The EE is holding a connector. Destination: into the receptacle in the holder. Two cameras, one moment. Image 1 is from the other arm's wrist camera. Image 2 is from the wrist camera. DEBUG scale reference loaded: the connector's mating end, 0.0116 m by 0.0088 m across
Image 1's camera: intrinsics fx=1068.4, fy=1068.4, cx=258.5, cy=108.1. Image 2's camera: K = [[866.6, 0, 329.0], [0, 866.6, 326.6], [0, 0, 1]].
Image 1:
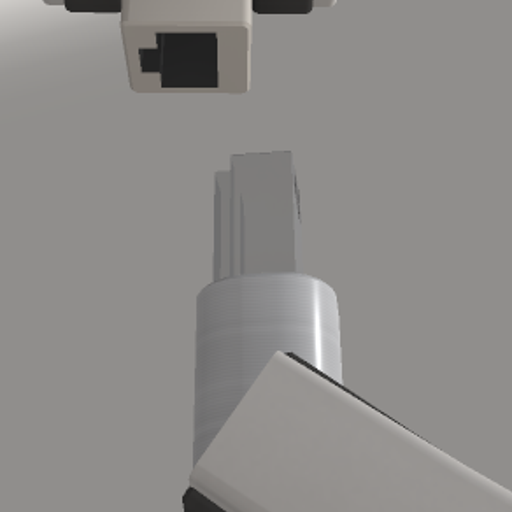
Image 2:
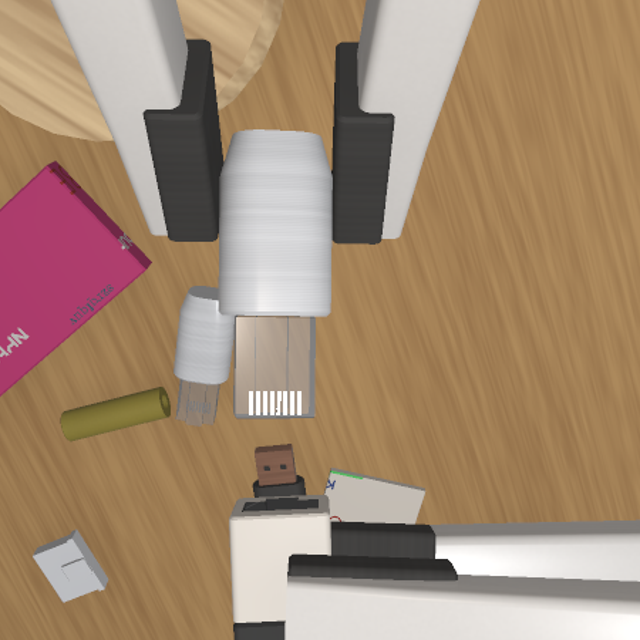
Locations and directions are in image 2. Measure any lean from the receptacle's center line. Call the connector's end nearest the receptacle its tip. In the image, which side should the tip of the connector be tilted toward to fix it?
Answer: Right
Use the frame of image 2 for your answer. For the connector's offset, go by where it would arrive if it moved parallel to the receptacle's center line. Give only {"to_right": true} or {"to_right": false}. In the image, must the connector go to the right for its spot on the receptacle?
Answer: {"to_right": true}
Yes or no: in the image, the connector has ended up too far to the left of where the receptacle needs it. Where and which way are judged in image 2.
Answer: Yes
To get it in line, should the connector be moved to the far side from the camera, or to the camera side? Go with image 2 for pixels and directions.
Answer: To the far side from the camera, 9.2 mm.
